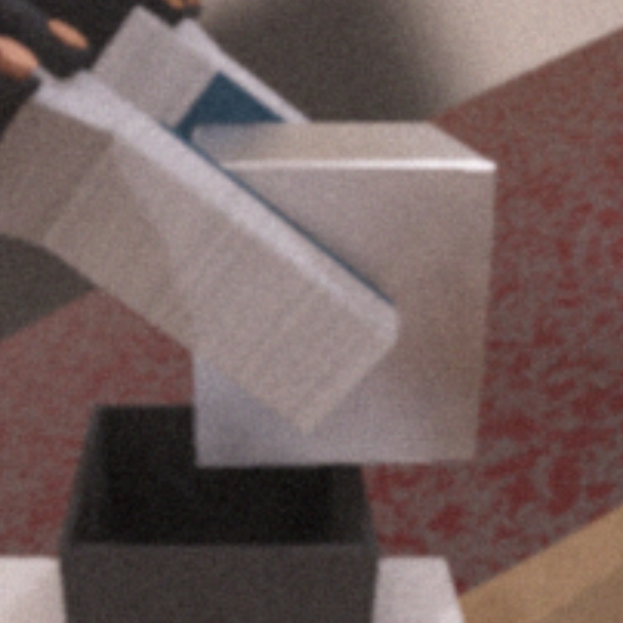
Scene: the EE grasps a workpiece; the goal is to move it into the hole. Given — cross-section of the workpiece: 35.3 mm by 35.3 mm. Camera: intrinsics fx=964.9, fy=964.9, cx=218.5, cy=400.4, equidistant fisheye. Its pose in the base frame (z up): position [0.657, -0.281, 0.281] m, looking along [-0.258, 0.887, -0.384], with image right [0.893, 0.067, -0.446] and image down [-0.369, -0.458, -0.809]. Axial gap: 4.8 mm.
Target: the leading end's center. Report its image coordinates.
[324, 409]
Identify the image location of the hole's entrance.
[218, 468]
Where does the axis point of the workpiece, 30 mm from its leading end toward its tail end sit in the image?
[327, 200]
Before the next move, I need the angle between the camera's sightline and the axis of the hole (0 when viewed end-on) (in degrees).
59°
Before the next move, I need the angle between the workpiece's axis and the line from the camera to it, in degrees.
66°
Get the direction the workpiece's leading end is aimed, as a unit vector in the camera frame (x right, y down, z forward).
[0.02, 0.92, 0.40]
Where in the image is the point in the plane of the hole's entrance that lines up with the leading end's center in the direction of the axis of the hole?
[322, 438]
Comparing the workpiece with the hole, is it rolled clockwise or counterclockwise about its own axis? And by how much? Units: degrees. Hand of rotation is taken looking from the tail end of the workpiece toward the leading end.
0°
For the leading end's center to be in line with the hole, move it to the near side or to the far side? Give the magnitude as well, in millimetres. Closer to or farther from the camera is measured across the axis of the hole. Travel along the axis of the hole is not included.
Near side, 9.3 mm
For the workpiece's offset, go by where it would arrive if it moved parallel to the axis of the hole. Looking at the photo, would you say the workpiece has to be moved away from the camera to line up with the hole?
No
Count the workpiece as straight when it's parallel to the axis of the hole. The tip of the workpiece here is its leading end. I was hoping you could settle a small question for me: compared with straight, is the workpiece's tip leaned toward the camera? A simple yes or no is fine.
Yes
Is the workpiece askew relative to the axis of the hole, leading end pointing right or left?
Right
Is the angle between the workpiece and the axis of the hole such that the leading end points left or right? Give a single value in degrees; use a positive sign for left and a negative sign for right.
-2
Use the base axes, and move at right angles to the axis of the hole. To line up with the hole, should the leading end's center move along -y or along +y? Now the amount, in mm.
-y, 9.4 mm
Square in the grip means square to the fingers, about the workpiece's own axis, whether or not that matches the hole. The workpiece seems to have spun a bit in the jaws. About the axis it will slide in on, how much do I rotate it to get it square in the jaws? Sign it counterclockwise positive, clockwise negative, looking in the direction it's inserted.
-9°
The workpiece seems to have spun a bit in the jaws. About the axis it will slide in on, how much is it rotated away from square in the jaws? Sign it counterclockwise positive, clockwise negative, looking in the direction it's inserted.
9°
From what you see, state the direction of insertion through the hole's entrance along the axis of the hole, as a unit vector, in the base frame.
[-0.45, -0.01, -0.89]
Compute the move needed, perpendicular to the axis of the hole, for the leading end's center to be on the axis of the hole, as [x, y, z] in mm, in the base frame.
[-12.8, -9.4, 6.5]
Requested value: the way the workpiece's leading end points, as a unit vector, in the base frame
[-0.42, -0.06, -0.91]
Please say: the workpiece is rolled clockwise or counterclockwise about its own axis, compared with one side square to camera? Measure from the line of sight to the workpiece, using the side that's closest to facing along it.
Counterclockwise
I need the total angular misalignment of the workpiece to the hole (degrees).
4°
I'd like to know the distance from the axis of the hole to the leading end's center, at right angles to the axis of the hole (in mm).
17.2 mm
